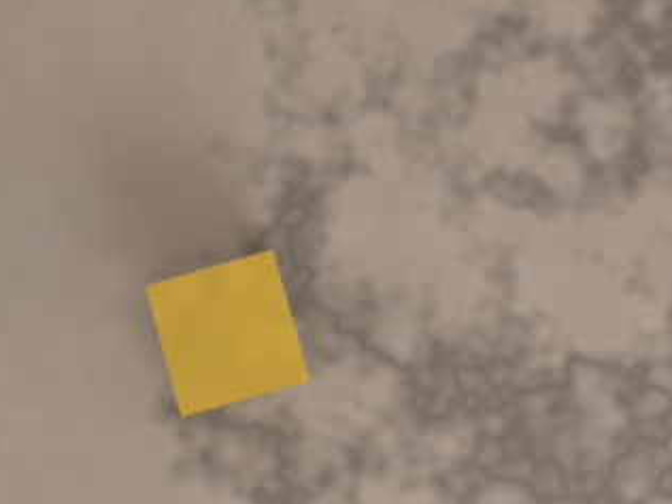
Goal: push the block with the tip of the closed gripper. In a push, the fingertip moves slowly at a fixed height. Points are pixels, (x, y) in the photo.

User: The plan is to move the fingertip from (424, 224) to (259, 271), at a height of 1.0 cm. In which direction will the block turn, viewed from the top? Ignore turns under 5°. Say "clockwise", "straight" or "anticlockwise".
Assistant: anticlockwise
